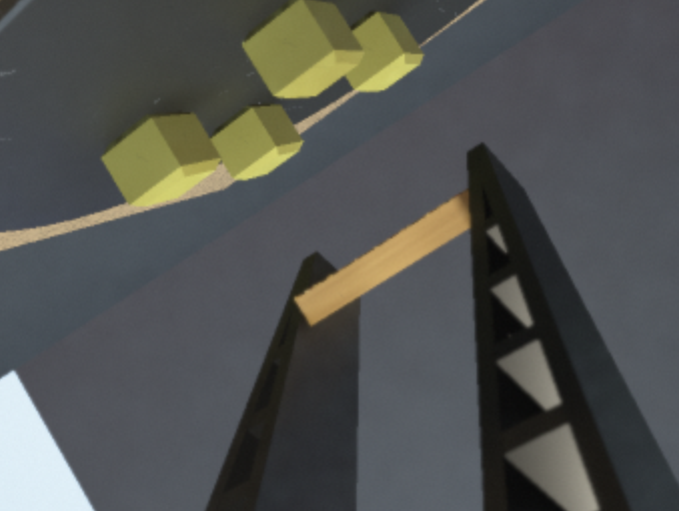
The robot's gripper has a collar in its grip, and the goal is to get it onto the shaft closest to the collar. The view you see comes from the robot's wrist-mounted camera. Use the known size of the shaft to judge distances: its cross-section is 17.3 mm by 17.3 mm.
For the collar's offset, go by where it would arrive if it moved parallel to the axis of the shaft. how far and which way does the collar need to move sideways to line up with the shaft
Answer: 2.2 mm right
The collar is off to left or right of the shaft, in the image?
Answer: Left
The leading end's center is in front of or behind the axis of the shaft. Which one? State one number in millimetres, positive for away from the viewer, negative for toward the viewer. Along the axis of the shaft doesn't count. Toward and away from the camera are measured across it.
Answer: -0.9
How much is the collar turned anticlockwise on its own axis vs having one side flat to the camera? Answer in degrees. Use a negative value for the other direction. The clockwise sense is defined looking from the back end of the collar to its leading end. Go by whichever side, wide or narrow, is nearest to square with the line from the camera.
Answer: 23
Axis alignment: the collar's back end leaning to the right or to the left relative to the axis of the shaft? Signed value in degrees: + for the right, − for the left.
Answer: 0
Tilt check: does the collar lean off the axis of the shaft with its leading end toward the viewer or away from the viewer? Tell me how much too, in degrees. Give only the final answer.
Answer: 0 degrees
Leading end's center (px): x=406, y=227
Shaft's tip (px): x=325, y=80
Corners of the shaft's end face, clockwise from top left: x=289, y=98, x=335, y=63, x=359, y=63, x=315, y=96
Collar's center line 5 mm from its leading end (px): x=418, y=247
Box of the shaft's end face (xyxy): [289, 63, 359, 98]
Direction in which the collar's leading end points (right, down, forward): [-0.53, -0.84, 0.08]
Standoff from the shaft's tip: 37.1 mm
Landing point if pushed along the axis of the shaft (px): x=316, y=85
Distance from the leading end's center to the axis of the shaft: 2.3 mm
